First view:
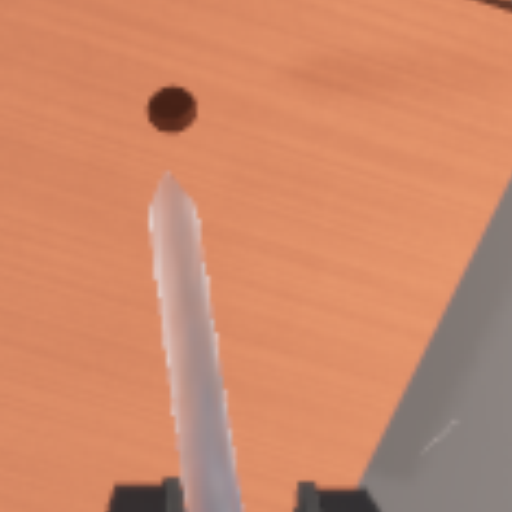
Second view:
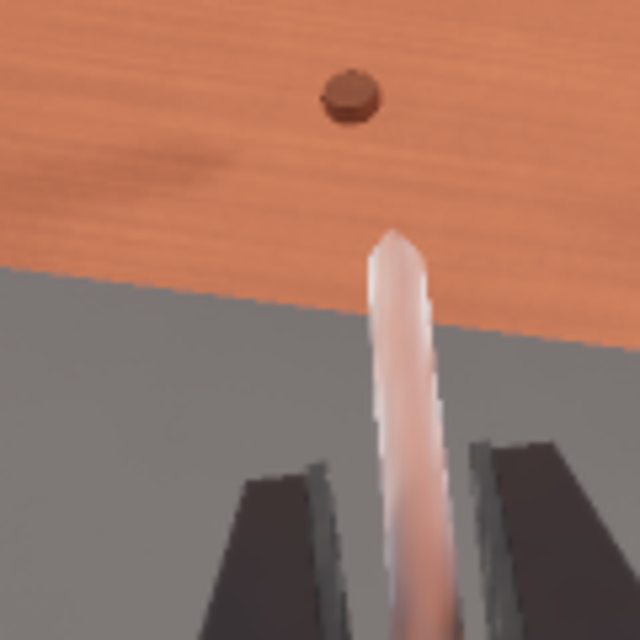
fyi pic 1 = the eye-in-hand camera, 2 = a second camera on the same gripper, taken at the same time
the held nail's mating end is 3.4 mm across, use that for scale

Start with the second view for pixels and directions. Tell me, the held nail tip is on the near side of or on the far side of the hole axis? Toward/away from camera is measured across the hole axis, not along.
Far side
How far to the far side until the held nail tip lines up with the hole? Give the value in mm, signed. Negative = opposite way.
-2
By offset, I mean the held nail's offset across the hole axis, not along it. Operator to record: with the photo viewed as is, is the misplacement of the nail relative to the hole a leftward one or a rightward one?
Rightward
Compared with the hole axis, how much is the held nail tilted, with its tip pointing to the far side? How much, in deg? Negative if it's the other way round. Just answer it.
5
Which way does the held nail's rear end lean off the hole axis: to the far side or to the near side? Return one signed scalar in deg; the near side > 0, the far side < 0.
5
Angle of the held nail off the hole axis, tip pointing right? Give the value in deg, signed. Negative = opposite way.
1
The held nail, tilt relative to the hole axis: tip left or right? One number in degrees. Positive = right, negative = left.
1
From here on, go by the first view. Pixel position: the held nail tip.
[166, 174]
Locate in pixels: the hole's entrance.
[172, 109]
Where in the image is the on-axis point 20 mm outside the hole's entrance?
[189, 232]
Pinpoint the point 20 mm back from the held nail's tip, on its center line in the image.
[189, 336]
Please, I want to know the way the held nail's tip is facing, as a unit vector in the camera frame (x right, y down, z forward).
[-0.04, -0.68, 0.73]
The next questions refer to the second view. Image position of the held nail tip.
[392, 232]
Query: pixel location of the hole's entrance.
[351, 98]
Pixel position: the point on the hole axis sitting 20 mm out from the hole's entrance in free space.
[372, 252]
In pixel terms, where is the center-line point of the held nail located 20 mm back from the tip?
[405, 380]
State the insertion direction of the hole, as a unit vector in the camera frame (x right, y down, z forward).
[-0.02, -0.61, 0.79]
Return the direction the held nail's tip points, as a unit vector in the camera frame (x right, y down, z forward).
[0.02, -0.54, 0.84]
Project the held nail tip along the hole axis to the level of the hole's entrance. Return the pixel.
[376, 120]
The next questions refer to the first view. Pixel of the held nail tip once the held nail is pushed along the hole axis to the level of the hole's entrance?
[155, 87]
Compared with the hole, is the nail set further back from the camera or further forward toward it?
Further forward
